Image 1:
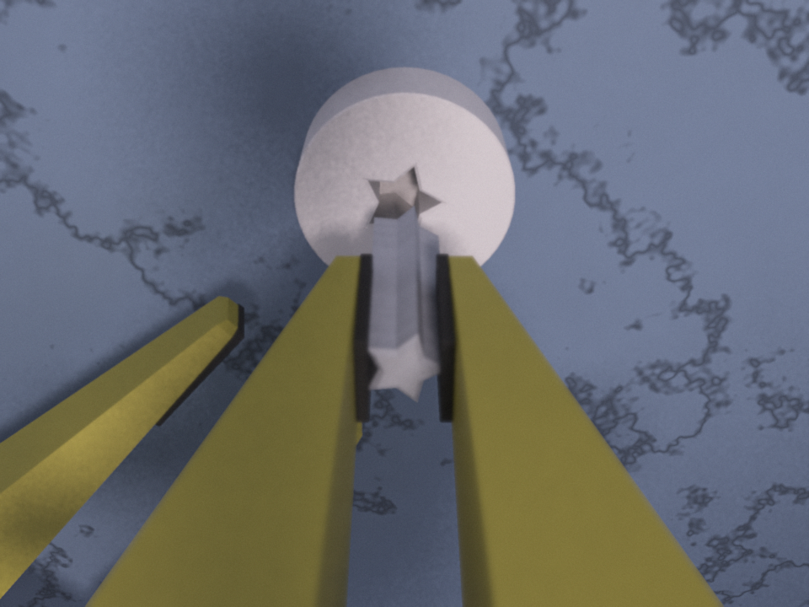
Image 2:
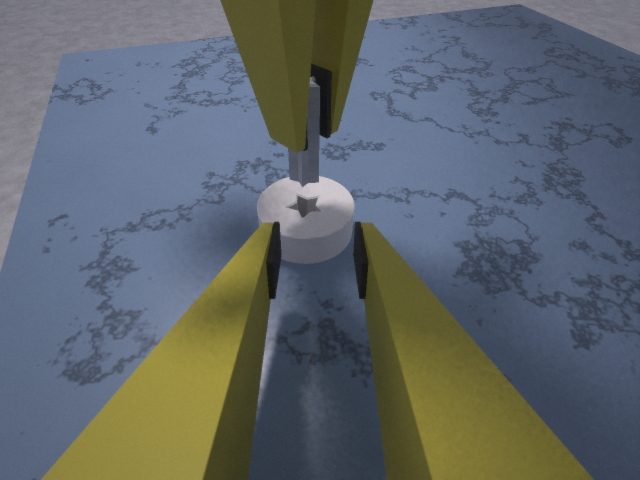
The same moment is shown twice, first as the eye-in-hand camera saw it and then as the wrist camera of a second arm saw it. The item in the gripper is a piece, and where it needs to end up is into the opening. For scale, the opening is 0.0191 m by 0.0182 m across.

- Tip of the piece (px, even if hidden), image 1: (403, 233)
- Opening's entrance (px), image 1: (401, 203)
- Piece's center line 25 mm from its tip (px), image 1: (403, 291)
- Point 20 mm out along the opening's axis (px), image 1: (401, 242)
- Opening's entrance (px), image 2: (305, 204)
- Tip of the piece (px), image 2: (305, 179)
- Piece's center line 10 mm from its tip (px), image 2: (304, 163)
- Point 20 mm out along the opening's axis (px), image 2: (304, 175)
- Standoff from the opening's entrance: 16.8 mm
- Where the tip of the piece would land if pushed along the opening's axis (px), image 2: (305, 204)
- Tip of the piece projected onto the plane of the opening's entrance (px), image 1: (403, 201)
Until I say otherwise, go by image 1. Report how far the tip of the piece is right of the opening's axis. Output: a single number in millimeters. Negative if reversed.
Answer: 0.5
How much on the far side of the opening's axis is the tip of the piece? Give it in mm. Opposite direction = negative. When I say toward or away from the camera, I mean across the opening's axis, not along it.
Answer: -0.6
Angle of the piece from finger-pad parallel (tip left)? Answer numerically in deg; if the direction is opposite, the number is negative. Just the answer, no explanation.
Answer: 0.1
